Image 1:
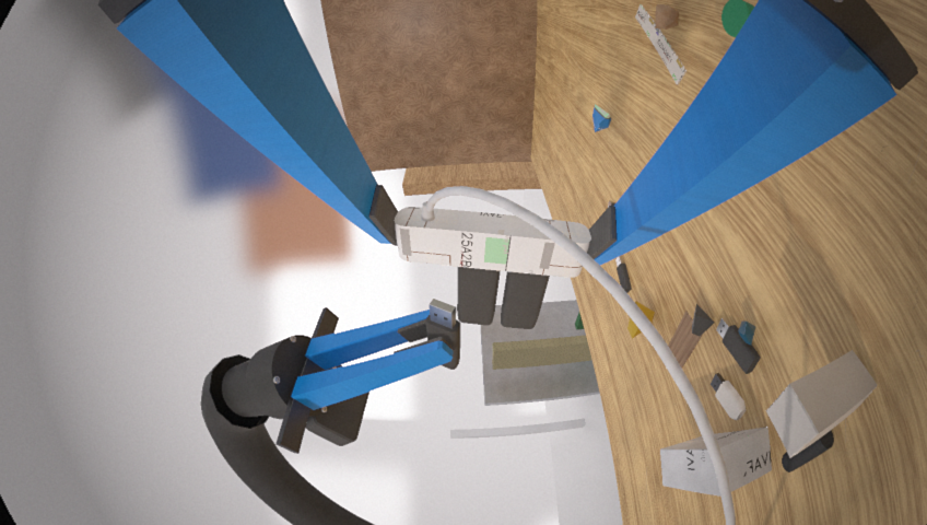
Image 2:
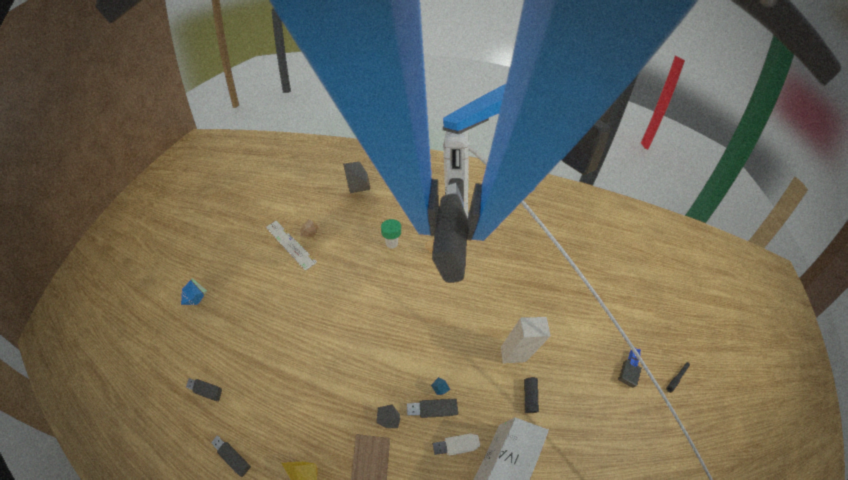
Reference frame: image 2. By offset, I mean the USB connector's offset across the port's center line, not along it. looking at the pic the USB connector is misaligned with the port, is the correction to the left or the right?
to the left
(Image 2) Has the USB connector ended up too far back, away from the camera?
Yes
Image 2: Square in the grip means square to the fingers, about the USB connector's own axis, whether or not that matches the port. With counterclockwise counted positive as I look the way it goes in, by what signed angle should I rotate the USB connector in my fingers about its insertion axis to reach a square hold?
-23.5°
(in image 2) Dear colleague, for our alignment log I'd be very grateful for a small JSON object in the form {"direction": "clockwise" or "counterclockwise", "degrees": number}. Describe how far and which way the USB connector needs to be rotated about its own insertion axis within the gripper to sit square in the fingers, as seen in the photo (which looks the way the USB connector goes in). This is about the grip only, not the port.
{"direction": "clockwise", "degrees": 23.5}
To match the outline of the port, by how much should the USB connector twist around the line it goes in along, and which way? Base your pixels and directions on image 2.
Clockwise, 18.2°.
